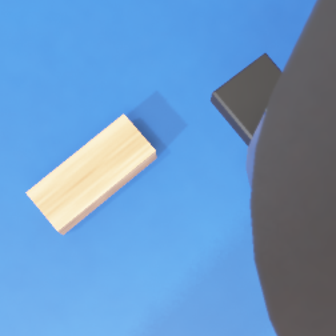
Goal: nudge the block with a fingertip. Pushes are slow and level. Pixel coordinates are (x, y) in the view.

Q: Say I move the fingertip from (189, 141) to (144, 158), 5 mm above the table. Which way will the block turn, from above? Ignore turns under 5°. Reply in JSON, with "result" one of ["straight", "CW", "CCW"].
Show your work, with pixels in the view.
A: In the view, it goes mostly left.
The center of mass is at (93, 175).
The push's line passes through the center of mass.
Pushing left, through the center of mass, slides it with almost no turn.
Answer: {"result": "straight"}
